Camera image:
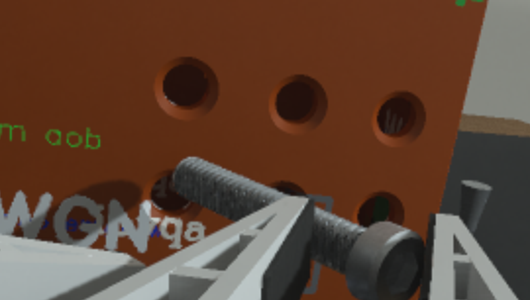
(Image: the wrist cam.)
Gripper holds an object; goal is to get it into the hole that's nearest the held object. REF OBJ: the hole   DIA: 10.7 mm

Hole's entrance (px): [173, 198]
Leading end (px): [189, 176]
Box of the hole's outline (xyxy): [150, 177, 196, 219]
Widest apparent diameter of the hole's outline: 45 px
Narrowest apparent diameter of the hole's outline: 42 px
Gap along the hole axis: 10 mm
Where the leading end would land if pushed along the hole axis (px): [184, 165]

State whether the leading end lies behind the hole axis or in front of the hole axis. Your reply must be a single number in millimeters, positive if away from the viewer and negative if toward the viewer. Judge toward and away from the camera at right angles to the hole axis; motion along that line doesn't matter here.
-7

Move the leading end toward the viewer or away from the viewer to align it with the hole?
Away

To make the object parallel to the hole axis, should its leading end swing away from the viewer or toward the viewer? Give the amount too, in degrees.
10 degrees away

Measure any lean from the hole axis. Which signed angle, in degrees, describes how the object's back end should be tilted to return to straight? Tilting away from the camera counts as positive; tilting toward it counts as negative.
-10°

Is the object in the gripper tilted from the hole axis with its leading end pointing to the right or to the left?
Left

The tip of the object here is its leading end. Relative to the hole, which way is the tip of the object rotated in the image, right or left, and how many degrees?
Left, 26 degrees

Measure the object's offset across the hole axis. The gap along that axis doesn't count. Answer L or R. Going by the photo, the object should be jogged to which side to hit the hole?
L

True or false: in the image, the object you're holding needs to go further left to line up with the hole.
True
